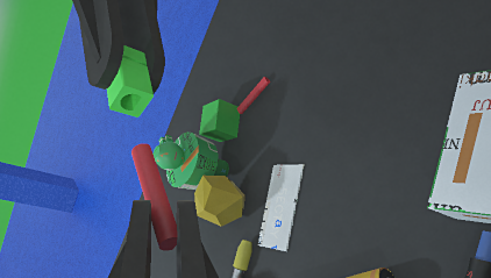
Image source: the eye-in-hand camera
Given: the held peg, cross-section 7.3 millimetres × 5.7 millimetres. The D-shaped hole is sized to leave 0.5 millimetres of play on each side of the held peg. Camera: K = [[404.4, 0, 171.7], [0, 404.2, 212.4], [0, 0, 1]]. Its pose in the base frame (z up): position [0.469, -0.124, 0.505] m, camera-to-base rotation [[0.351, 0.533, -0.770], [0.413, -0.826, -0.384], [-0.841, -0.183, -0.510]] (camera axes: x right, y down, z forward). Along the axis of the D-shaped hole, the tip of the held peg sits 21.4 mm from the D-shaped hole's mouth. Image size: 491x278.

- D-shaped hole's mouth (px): (131, 102)
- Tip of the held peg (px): (141, 151)
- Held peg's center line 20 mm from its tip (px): (155, 195)
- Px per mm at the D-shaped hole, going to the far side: 2.0
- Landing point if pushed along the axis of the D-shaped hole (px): (133, 105)
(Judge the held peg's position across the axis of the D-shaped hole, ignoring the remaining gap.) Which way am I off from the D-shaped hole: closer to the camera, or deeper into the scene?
Deeper into the scene.
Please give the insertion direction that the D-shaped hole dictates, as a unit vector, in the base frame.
[-0.89, 0.46, 0.07]
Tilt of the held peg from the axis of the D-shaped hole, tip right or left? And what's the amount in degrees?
5° left
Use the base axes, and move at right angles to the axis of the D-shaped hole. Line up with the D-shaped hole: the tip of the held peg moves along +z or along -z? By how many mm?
1.5 mm +z
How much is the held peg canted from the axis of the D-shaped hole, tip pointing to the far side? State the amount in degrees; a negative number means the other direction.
5
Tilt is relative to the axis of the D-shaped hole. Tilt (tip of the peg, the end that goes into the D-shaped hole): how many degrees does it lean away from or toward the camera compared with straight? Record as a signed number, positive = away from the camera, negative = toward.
5°
